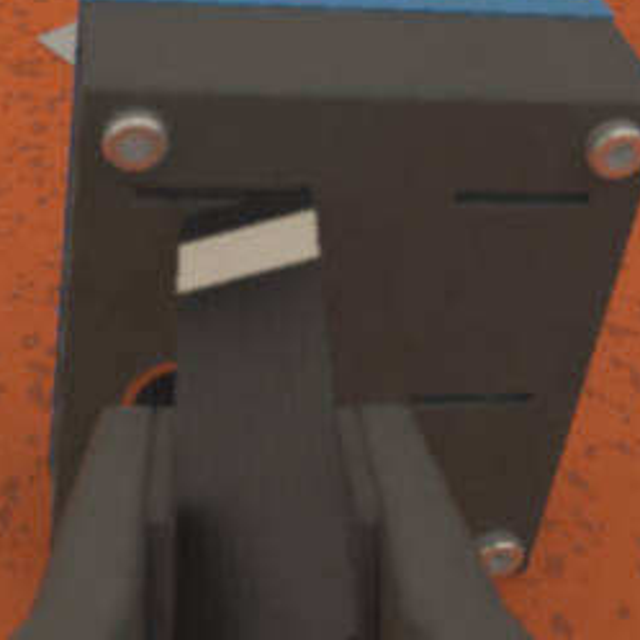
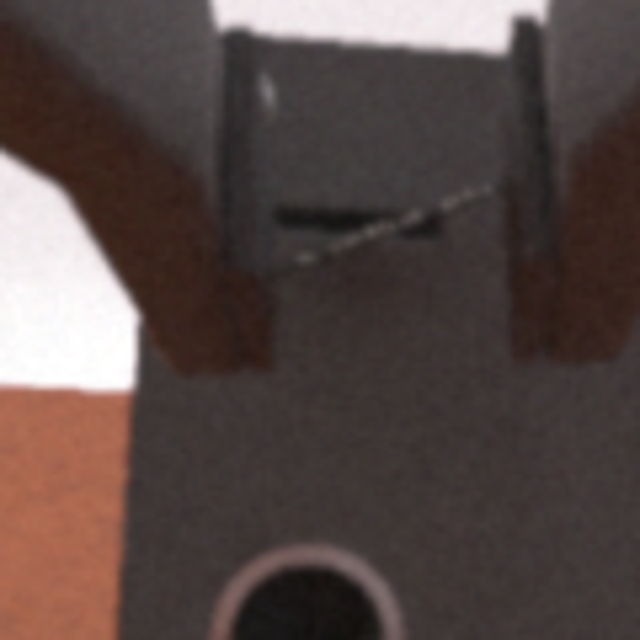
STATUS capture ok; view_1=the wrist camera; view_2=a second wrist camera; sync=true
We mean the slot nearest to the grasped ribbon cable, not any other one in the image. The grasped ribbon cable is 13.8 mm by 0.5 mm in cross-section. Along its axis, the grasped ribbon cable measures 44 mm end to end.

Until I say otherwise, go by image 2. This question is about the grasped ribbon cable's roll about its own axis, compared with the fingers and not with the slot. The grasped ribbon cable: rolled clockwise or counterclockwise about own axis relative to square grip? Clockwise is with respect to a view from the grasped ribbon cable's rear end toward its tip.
Counterclockwise
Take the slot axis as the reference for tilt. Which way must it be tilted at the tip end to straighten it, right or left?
left
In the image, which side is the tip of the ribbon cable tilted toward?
Right
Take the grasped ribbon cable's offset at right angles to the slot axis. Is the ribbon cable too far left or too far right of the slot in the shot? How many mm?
Right, 4 mm
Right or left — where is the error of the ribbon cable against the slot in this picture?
Right
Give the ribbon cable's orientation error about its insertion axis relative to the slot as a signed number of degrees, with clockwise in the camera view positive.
-25°
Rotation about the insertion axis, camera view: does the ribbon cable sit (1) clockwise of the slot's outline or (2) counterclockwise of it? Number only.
2
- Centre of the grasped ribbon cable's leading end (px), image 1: x=245, y=202
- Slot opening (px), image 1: x=208, y=196
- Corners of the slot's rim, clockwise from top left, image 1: x=135, y=189, x=280, y=190, x=278, y=203, x=134, y=201
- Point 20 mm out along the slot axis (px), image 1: x=229, y=352
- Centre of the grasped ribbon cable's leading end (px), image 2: x=390, y=228
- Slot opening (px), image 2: x=335, y=222
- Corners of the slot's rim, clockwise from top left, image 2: x=229, y=204, x=441, y=218, x=440, y=241, x=228, y=226
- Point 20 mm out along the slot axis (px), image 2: x=358, y=220
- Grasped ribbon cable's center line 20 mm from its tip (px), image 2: x=389, y=230
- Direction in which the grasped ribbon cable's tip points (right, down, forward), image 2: [0.02, -0.03, 1.00]
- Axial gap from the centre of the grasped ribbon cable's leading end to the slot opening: 1 mm
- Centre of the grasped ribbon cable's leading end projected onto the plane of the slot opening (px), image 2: x=389, y=228
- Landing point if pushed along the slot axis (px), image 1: x=244, y=197
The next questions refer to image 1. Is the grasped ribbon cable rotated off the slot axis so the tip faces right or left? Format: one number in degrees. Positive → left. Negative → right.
-6
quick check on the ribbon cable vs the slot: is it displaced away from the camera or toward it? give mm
away from the camera, 1 mm
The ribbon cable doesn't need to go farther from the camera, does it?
No, it doesn't.
